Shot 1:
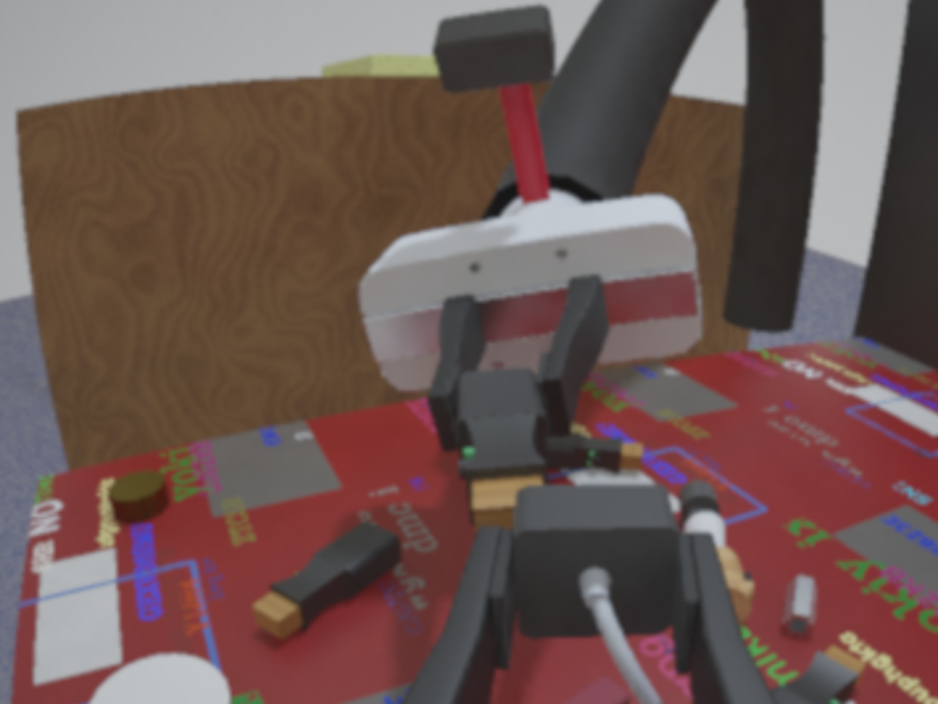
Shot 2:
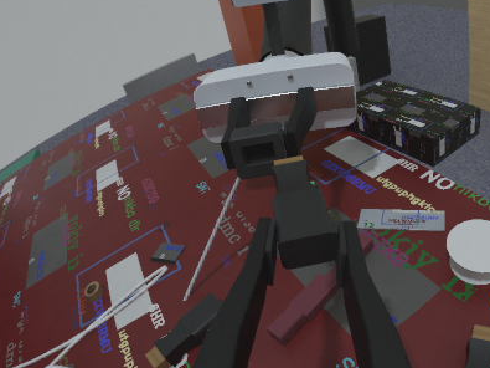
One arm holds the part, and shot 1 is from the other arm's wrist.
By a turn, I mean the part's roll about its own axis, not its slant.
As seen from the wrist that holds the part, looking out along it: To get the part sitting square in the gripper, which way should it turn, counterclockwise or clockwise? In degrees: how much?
Clockwise, 9°
